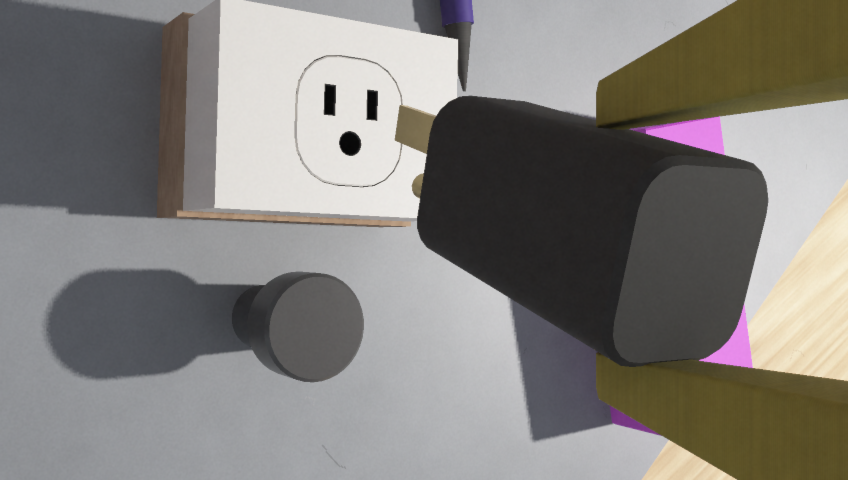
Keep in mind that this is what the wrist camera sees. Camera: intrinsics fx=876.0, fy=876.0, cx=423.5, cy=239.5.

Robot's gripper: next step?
Swing the gripped mains plug's back end 16 degrees toward the top of the picture and 6 degrees away from the viewer, pivoting on its leading end. Move the gripped mains plug 9.9 mm toward the top of the picture and 26.8 mm away from the viewer. Then slide it straight in.
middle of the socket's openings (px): (350, 121)
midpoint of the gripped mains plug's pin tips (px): (426, 153)
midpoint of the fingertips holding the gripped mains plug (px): (608, 239)
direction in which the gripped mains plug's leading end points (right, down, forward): [-0.48, -0.29, 0.83]
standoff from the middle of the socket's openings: 75.5 mm
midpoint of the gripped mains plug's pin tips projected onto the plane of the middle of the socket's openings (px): (267, 177)
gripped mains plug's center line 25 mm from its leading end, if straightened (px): (512, 140)
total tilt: 17 degrees
